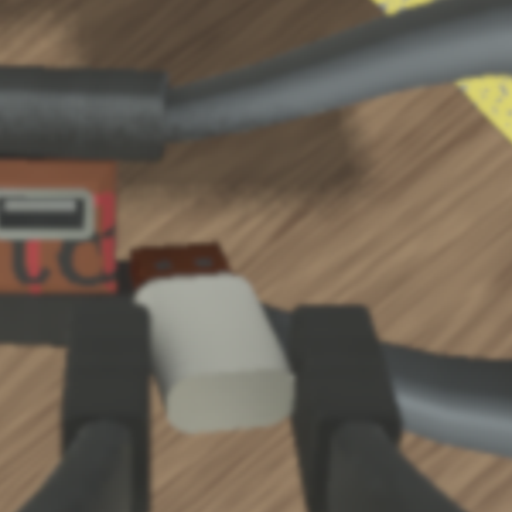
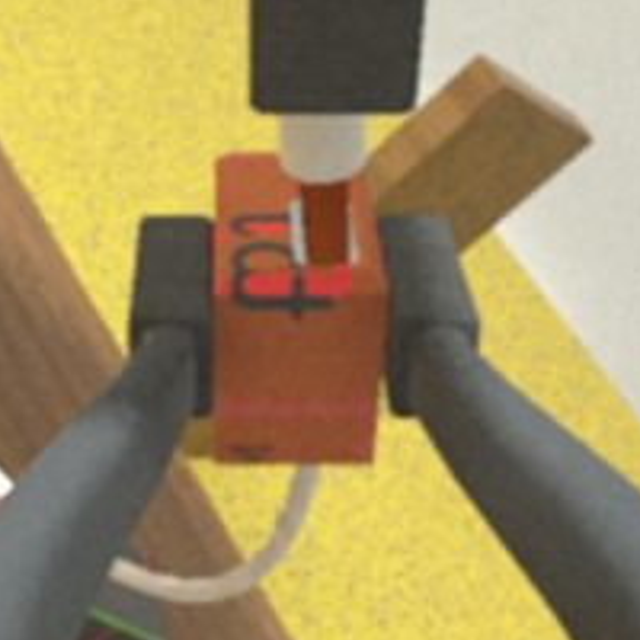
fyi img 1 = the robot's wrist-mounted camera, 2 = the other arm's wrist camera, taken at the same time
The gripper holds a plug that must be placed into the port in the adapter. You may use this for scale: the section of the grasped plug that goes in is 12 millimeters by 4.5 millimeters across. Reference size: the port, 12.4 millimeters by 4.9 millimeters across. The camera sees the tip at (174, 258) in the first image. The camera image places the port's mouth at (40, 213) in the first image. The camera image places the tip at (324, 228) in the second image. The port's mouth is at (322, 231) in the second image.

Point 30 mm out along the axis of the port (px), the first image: (26, 308)
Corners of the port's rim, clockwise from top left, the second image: (299, 205), (339, 205), (347, 260), (304, 260)
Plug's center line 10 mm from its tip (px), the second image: (321, 151)
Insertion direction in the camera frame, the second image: [0.00, 0.83, 0.55]
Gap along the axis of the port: 0.0116 m
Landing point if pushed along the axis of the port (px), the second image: (319, 321)
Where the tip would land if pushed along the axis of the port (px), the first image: (173, 224)
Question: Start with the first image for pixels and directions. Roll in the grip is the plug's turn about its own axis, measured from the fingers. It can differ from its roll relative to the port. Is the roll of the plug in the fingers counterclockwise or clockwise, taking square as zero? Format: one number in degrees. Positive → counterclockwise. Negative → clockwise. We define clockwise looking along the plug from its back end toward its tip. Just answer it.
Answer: 0
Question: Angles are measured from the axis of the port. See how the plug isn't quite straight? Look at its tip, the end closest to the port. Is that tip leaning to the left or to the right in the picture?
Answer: Left
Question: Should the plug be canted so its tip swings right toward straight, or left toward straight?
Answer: Right
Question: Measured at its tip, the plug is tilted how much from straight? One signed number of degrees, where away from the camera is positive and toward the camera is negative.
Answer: -4°
